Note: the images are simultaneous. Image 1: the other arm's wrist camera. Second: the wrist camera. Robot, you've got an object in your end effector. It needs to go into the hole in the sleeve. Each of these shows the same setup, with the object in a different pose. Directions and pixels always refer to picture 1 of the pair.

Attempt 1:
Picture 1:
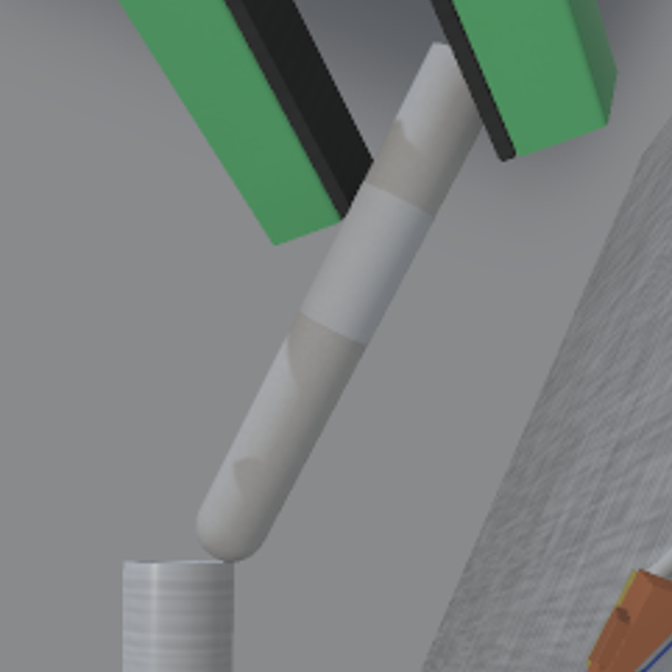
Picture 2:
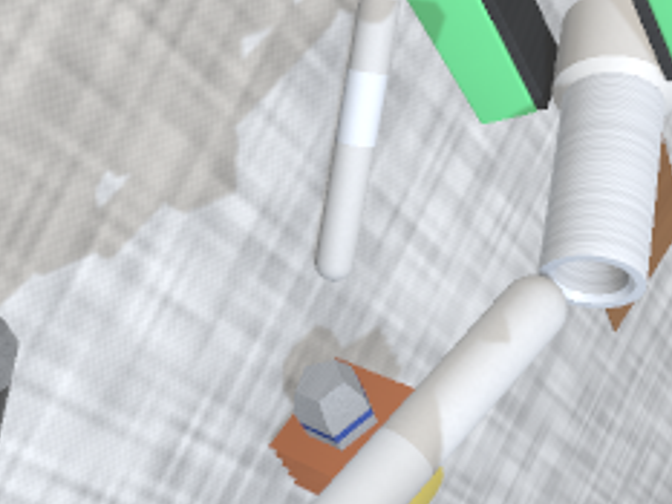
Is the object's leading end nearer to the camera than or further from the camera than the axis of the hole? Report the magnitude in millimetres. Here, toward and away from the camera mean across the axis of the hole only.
Nearer, 1 mm
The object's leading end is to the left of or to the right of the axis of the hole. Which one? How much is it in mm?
Right, 4 mm
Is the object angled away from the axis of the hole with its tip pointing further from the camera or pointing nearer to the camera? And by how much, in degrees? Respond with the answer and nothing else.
Further, 17°
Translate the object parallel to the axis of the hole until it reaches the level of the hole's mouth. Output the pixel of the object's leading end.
(215, 562)

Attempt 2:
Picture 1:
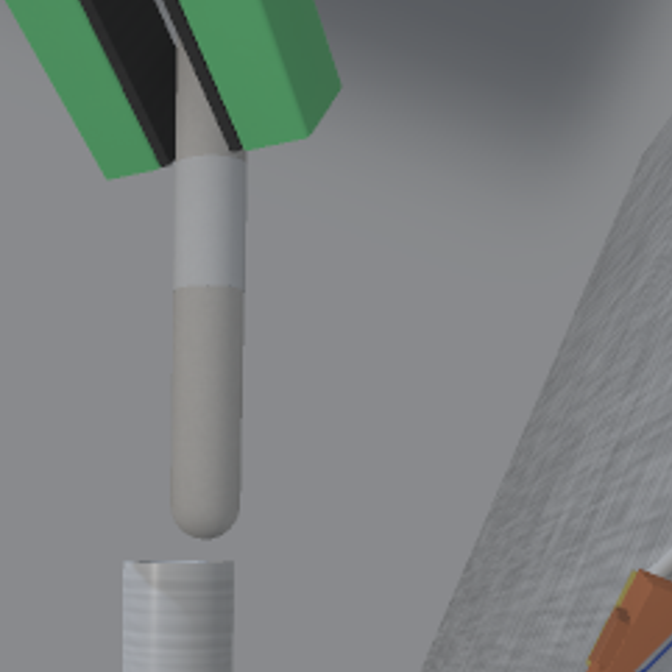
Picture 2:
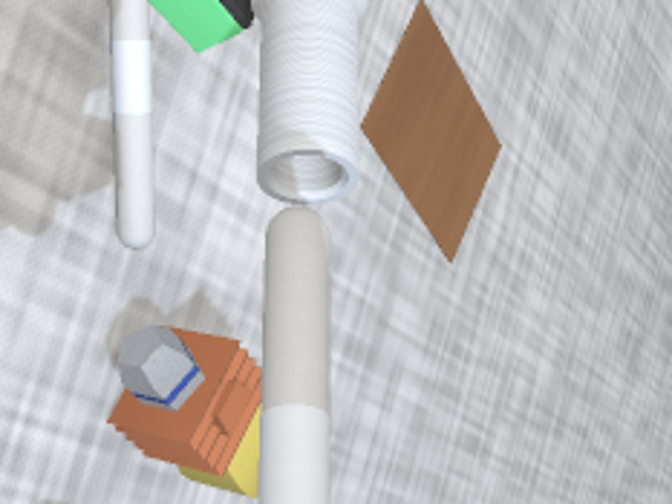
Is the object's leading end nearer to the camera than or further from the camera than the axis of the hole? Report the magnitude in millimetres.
Further, 2 mm
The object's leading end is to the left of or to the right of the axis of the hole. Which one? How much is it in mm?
Right, 3 mm
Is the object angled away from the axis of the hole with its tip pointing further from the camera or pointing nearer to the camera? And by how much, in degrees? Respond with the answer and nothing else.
0°
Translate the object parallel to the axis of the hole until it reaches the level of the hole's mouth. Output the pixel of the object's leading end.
(204, 561)

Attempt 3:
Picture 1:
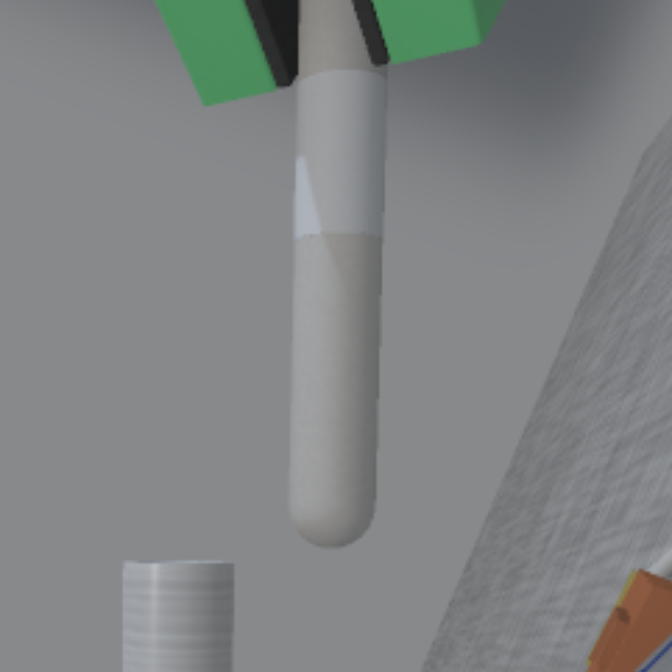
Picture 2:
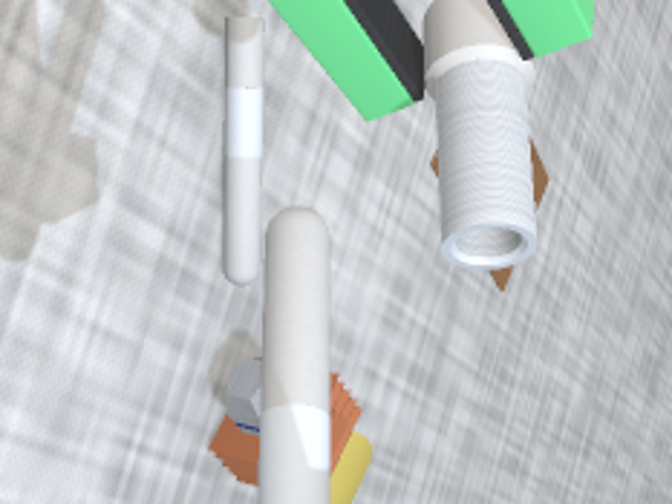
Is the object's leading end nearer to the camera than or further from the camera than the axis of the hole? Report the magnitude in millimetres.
Nearer, 25 mm
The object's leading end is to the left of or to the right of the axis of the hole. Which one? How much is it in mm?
Right, 16 mm
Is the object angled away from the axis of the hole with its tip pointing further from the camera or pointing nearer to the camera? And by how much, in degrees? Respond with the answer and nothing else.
0°
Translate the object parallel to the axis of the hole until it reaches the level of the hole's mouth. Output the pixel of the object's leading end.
(330, 571)

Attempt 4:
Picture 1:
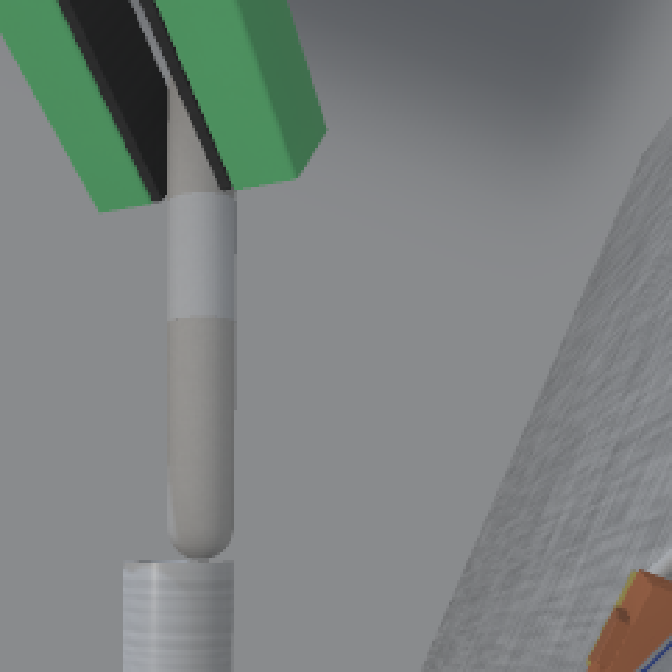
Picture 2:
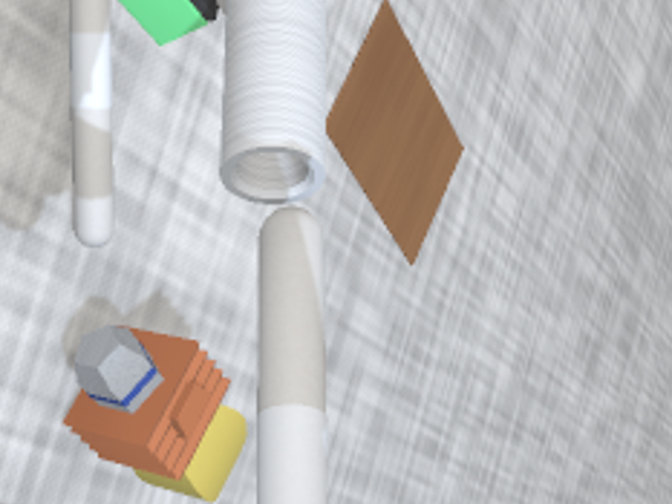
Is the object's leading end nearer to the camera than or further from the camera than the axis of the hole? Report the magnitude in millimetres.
Further, 8 mm
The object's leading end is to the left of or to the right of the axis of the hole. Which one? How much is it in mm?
Right, 3 mm
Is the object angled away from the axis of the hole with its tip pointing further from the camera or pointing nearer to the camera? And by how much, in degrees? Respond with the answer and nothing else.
0°
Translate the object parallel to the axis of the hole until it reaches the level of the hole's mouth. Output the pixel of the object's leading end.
(200, 560)
